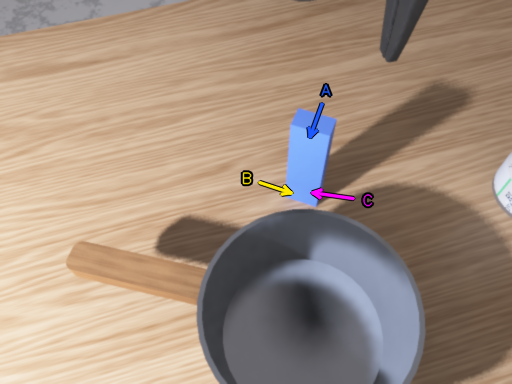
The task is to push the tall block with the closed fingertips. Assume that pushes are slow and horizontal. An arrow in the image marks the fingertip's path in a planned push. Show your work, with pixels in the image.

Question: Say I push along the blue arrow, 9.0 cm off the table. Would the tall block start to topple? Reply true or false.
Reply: Center of mass: [308, 162]
Path: [322, 104] to [310, 136]
The push is 9.0 cm up, and the edge of the base is 0.9 cm past the center of mass.
Tipping takes table friction over about 0.1, and most tables have more.
Answer: true
